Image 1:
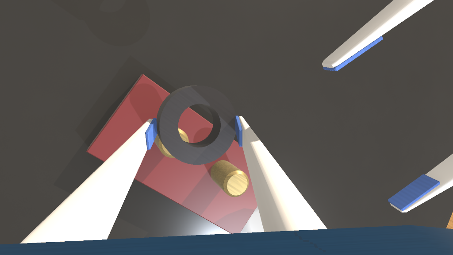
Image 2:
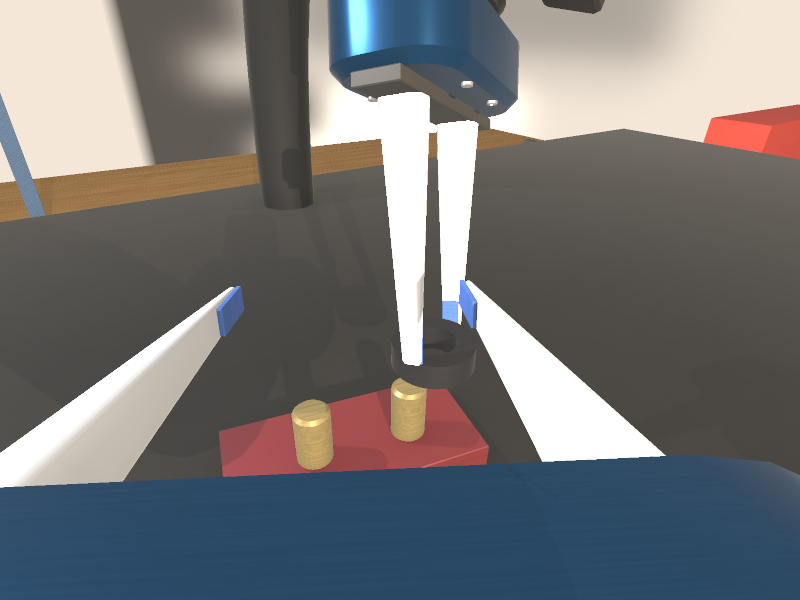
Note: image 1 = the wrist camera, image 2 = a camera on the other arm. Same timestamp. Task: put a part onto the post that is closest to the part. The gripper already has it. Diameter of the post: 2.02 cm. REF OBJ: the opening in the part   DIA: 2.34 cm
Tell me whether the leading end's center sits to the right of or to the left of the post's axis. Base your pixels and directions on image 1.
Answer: right
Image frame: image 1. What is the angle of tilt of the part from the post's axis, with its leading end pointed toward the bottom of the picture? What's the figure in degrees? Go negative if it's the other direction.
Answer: 0
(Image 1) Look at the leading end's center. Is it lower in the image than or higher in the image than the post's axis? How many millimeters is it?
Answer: higher, 17 mm
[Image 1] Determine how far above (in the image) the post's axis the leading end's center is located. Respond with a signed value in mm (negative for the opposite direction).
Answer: 17
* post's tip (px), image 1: x=174, y=143
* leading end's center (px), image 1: x=193, y=122
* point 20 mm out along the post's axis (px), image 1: x=180, y=149
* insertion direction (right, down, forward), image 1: [-0.35, -0.13, 0.93]
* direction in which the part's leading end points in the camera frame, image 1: [-0.35, -0.13, 0.93]
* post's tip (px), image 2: x=409, y=385
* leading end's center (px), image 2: x=432, y=362
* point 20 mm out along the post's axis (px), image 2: x=410, y=356
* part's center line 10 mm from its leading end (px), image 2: x=433, y=346
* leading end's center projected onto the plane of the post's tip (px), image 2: x=429, y=402
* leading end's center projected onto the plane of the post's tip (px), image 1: x=183, y=118
